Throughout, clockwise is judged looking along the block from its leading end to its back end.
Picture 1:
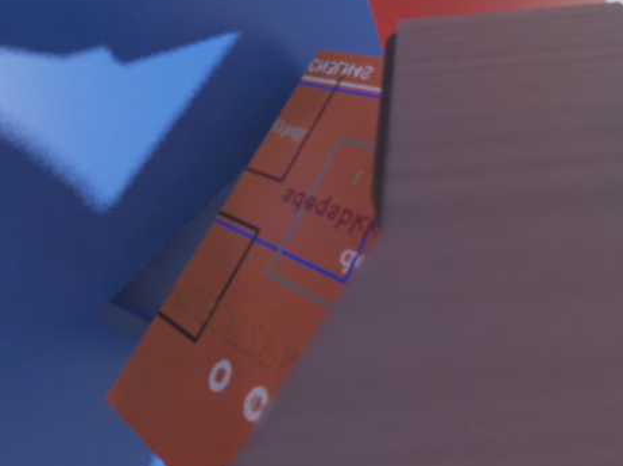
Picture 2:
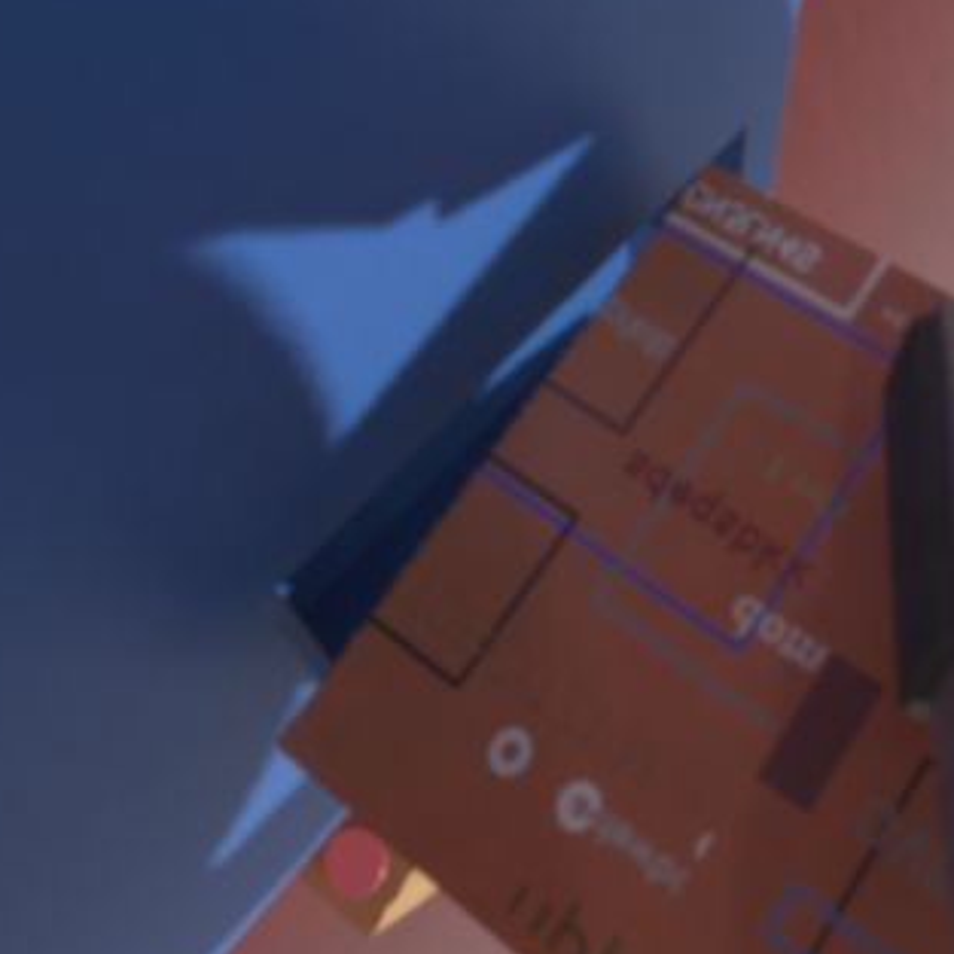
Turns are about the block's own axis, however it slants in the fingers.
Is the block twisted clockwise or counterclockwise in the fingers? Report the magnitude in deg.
clockwise, 27 degrees

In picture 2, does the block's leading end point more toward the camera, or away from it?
away

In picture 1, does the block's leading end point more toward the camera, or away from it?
away

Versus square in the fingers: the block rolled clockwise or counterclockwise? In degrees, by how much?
clockwise, 27 degrees
